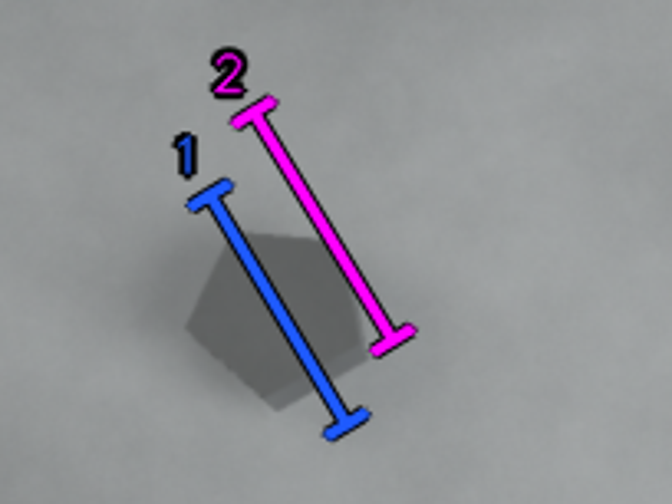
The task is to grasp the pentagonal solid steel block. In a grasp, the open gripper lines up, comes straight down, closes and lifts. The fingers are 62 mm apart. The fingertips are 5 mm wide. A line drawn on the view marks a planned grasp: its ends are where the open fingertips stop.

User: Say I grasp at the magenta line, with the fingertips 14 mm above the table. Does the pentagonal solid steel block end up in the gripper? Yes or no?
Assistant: No
